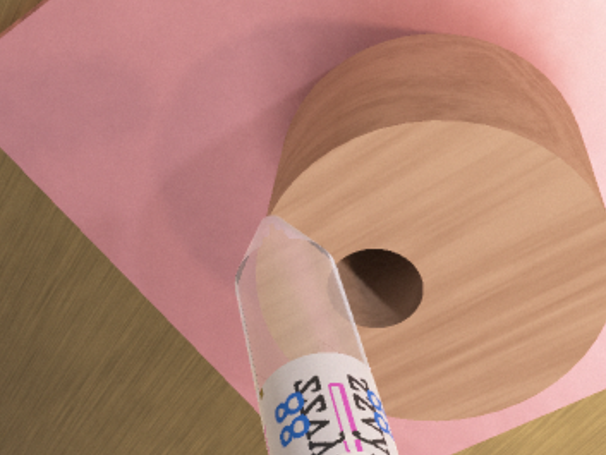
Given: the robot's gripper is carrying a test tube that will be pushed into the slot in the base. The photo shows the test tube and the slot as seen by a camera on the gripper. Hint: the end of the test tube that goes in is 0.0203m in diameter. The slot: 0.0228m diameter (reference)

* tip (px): [271, 225]
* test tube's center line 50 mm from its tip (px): [317, 396]
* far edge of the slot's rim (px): [368, 327]
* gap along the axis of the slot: 11.3 mm
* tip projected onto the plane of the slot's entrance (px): [277, 198]
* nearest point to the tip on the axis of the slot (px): [373, 318]
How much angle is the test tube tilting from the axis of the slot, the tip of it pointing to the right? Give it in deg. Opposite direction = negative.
-16
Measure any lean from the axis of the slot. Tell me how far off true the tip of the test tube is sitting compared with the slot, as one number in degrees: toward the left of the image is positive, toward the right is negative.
16°
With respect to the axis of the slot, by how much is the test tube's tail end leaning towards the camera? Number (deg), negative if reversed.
-4
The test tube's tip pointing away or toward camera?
toward
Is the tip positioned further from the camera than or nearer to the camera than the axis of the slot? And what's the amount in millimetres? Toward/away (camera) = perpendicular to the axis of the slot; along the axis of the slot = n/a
nearer, 20.6 mm
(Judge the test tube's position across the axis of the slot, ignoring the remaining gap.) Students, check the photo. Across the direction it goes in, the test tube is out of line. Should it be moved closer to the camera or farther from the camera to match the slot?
Farther
